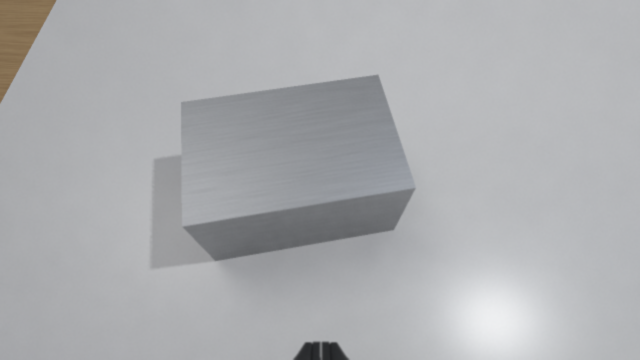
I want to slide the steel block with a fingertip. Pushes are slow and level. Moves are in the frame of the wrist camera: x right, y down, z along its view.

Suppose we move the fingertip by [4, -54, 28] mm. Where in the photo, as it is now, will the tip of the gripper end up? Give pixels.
[331, 178]

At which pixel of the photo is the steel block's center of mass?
[294, 170]

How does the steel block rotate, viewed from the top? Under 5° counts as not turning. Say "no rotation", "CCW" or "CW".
CCW
